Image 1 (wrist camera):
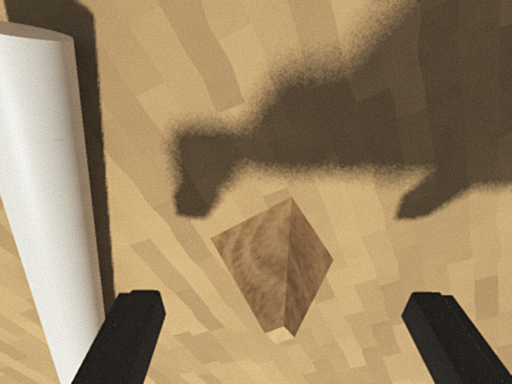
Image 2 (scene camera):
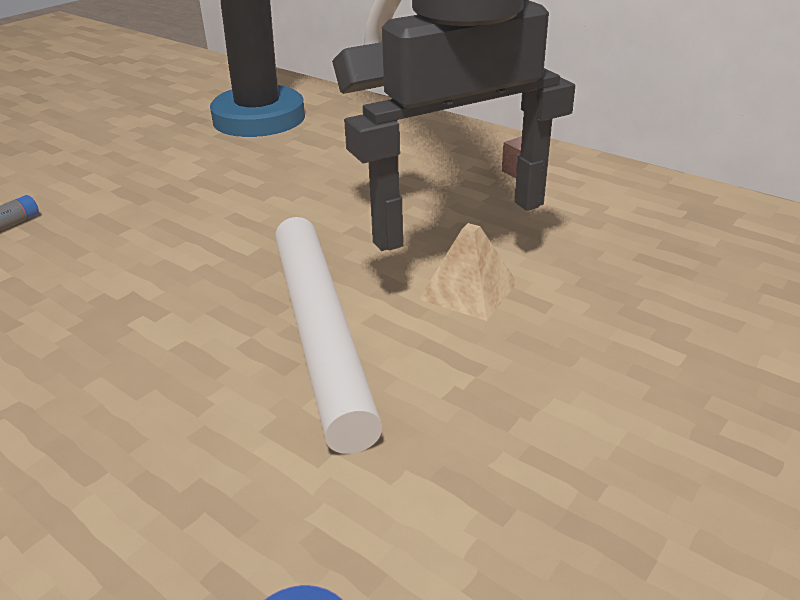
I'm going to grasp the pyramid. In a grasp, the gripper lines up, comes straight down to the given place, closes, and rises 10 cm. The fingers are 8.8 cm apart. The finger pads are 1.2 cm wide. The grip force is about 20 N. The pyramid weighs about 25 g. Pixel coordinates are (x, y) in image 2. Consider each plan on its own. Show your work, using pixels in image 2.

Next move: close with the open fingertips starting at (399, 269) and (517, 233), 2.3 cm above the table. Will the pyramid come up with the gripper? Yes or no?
Way in: clear.
The fingers overlap it by 2.0 cm from their tips.
They meet a corner or a slope.
That's too steep for friction to hold.
Answer: No

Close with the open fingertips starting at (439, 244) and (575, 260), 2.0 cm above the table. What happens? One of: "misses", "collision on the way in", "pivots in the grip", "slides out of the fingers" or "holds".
Way in: clear.
The fingers overlap it by 0.9 cm from their tips.
They meet a corner or a slope.
That's too steep for friction to hold.
Answer: slides out of the fingers

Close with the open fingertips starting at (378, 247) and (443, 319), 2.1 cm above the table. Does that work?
Way in: clear.
Between the pads: nothing. They close 1.6 cm to the side of it.
Answer: No
